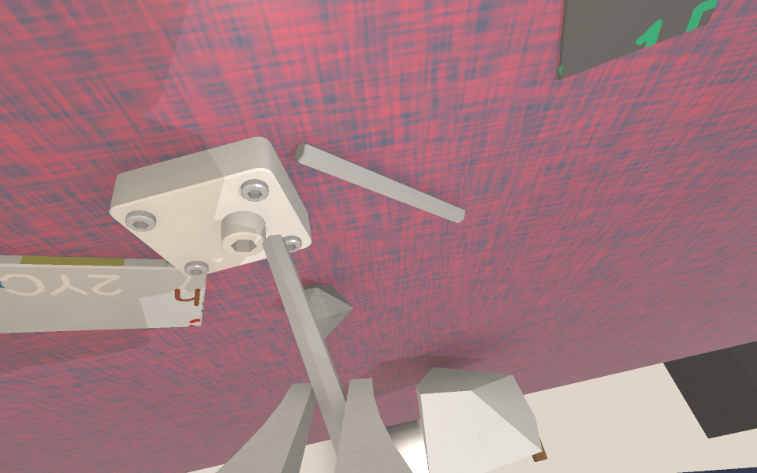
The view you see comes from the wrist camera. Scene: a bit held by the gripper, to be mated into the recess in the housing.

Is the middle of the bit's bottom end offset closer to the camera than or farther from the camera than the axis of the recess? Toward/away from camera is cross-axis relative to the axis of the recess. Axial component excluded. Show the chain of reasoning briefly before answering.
Tip at [273, 240], recess at [244, 246]
Gap along the axis ≈ 0.6 mm
Pushed straight in, it lands at [272, 238]
Its miss has a component of 6.1 px closer to the camera
Scale that way ≈ 2.29 px/mm
Offset = 6.1 / 2.29 = 2.7 mm
So: Closer
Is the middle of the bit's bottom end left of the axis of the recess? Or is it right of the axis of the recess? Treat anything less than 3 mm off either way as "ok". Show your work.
Tip at [273, 240], recess at [244, 246]
Gap along the axis ≈ 0.6 mm
Pushed straight in, it lands at [272, 238]
Its miss has a component of 29.2 px right
Scale that way ≈ 4.18 px/mm
Offset = 29.2 / 4.18 = 7.0 mm
So: Right
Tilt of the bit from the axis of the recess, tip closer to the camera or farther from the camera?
Farther
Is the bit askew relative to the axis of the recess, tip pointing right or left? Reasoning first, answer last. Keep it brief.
Tip at [273, 240]
30 mm back along its center line: [312, 347]
If it were straight, that would be at [281, 358]
The difference has a component of 31.4 px right
At about 4.91 px/mm, that's 31.4 / 4.91 = 6.4 mm
Its rear end leans asin(6.4 / 30) = 12° that way, so its tip points left
So: Left
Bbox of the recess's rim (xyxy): [231, 239, 256, 252]
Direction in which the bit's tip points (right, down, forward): [-0.42, -0.74, 0.53]
